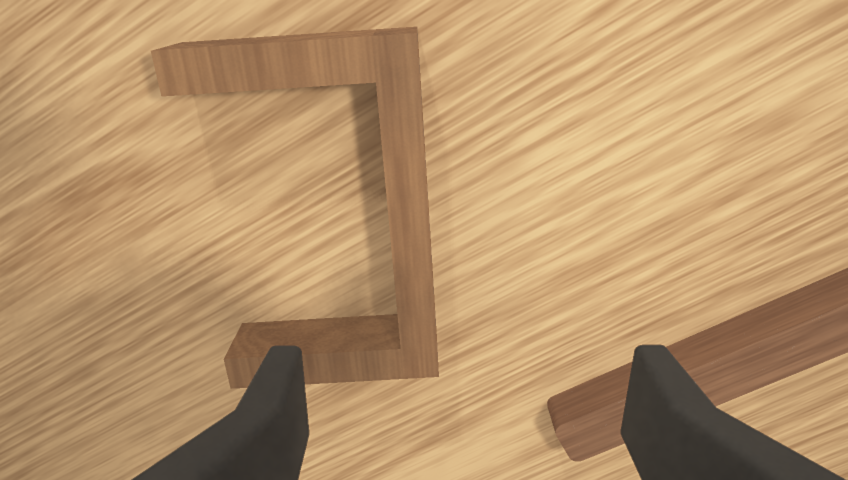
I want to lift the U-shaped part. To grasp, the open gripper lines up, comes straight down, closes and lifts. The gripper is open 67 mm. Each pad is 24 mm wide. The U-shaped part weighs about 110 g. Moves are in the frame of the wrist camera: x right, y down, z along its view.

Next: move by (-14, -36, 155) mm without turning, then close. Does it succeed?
Yes
